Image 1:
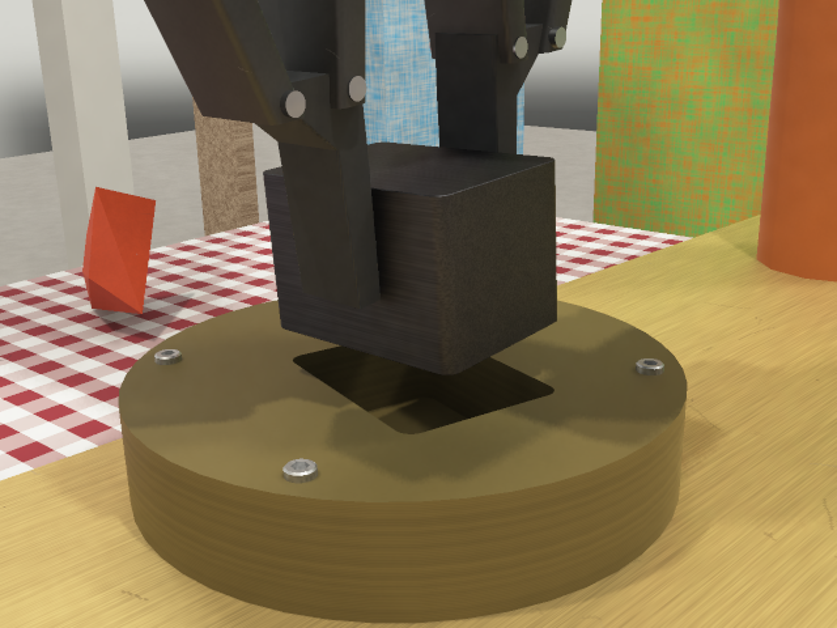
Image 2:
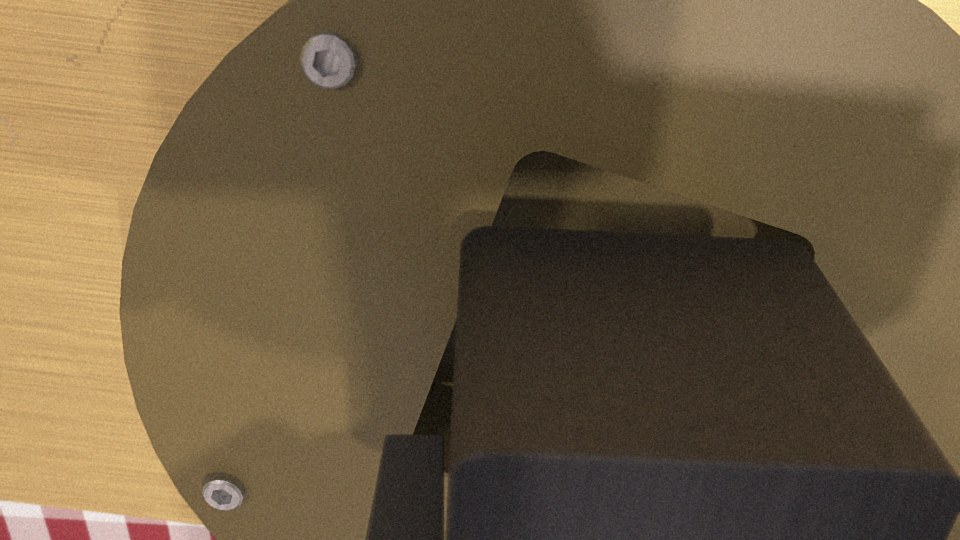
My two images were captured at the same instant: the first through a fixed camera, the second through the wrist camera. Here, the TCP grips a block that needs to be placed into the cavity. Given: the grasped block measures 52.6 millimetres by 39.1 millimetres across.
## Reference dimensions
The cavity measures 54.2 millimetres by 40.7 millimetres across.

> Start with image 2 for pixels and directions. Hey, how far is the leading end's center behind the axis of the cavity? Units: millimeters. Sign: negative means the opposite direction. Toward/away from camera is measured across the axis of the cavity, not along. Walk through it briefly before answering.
Image 2: leading end at [608, 417], cavity at [595, 361]
Image 1: leading end at [416, 323], cavity at [417, 373]
Let g be the gap along the axis, d the offset away from image 2's camera, and s the offset to the right in image 2
s ≈ 0.9 mm
In image 2 it looks 7.0 mm out along the axis: 0.58 g + 0.81 d - 0.01 s = 7.0
In image 1 it looks 11.6 mm out along the axis: 0.93 g + 0.19 d - 0.32 s = 11.6
Solving: g = 12.9 mm, d = -0.6 mm
So: -0.6

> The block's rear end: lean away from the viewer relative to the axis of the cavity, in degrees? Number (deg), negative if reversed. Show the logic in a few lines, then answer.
Leading end at [608, 417]
10 mm back along its center line: [619, 473]
If it were straight, that would be at [615, 472]
The difference has a component of 1.7 px away from the viewer
At about 6.54 px/mm, that's 1.7 / 6.54 = 0.3 mm
Its rear end leans asin(0.3 / 10) = 2° that way, so its leading end points toward the viewer
So: 2

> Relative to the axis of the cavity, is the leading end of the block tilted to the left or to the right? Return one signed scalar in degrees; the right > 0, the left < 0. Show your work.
Leading end at [608, 417]
10 mm back along its center line: [619, 473]
If it were straight, that would be at [615, 472]
The difference has a component of 3.9 px to the right
At about 8.74 px/mm, that's 3.9 / 8.74 = 0.4 mm
Its rear end leans asin(0.4 / 10) = 2° that way, so its leading end points to the left
So: -2

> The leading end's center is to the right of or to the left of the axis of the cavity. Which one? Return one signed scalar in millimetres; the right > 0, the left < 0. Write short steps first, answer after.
Leading end at [608, 417], cavity at [595, 361]
Gap along the axis ≈ 12.9 mm
Pushed straight in, it lands at [601, 357]
Its miss has a component of 6.8 px to the right
Scale that way ≈ 7.25 px/mm
Offset = 6.8 / 7.25 = 0.9 mm
So: 0.9

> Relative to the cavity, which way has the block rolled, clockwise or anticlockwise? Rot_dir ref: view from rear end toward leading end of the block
anticlockwise
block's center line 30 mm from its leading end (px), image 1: [408, 193]
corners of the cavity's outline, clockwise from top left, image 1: [287, 358], [426, 326], [561, 391], [405, 437]
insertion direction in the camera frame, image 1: [0.02, 0.95, 0.32]
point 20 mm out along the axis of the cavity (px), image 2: [606, 460]
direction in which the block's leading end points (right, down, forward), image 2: [0.01, -0.51, 0.86]
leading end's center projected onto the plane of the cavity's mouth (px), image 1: [417, 375]

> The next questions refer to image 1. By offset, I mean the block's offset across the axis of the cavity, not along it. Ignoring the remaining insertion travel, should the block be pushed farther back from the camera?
Yes.

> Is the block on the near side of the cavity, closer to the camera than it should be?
Yes
